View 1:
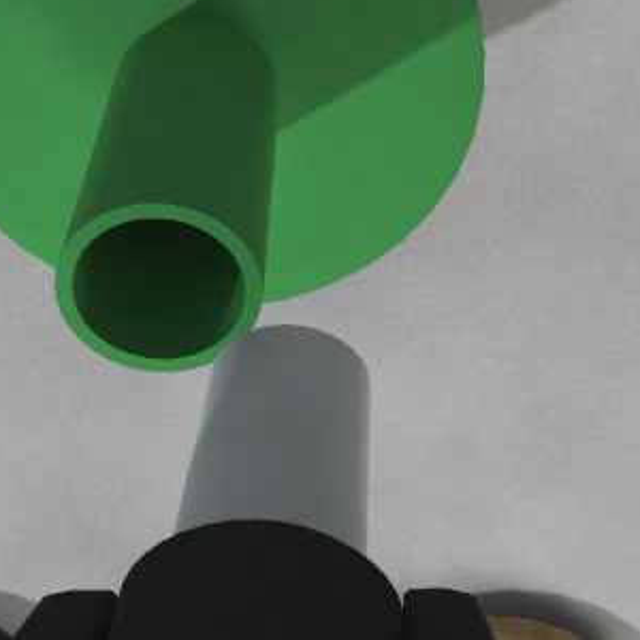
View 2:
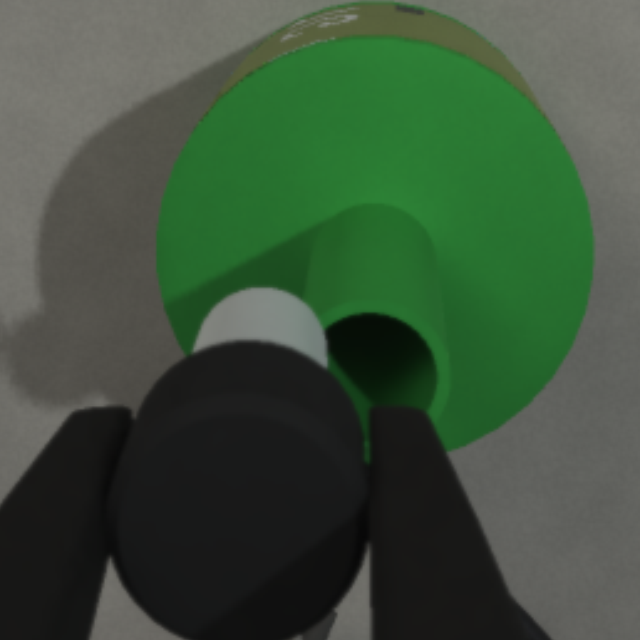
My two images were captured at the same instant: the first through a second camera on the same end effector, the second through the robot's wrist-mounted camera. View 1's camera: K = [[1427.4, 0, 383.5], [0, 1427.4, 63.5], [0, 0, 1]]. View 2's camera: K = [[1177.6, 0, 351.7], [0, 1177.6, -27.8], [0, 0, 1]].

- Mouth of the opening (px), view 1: [159, 290]
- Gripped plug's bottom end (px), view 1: [290, 387]
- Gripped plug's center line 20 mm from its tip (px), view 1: [262, 609]
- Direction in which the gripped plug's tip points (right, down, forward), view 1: [0.03, -0.50, 0.87]
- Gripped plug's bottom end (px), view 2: [261, 351]
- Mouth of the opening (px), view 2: [370, 377]
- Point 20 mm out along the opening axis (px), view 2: [366, 486]
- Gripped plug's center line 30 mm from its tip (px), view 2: [239, 517]
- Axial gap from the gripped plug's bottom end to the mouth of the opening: 0.55 cm
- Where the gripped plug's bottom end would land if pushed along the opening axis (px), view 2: [267, 327]
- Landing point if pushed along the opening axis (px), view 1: [293, 340]
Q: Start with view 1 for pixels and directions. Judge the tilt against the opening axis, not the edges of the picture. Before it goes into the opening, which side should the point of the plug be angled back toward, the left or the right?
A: It should be angled back toward the left.
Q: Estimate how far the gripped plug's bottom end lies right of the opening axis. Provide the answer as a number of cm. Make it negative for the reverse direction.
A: 1.07
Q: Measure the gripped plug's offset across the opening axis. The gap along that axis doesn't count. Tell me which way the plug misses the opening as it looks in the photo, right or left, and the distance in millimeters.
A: Right, 10.7 millimeters
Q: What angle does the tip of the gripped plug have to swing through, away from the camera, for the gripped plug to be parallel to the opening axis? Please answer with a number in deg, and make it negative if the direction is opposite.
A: 3
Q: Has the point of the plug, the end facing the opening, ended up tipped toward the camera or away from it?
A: Toward the camera
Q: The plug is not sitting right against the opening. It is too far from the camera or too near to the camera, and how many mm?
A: Too far from the camera, by 3.4 mm.
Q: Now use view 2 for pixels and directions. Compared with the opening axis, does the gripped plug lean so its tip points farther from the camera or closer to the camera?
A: Farther
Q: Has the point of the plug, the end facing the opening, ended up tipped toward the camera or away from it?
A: Away from it
